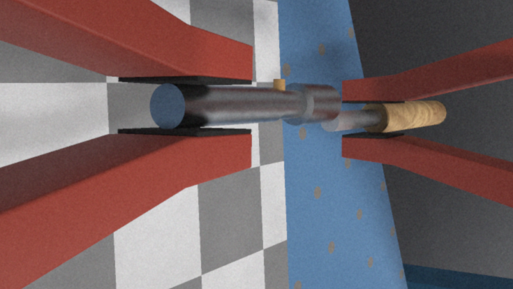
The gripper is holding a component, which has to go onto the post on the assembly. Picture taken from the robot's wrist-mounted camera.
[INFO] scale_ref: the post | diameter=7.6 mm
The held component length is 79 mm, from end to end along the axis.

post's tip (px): (329, 121)
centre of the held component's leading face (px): (324, 103)
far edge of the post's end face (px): (320, 121)
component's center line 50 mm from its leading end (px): (241, 105)
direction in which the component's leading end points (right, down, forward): [0.42, -0.01, 0.91]
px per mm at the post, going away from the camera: 2.4
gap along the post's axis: 5.3 mm
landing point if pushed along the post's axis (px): (330, 103)
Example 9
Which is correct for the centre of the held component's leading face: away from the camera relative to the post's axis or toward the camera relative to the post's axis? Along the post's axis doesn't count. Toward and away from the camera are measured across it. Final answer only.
toward
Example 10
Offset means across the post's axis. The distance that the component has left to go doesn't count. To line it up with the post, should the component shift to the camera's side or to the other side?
the other side
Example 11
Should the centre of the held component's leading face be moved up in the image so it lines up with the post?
no
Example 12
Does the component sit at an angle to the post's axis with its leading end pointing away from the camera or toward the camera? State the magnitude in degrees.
0°
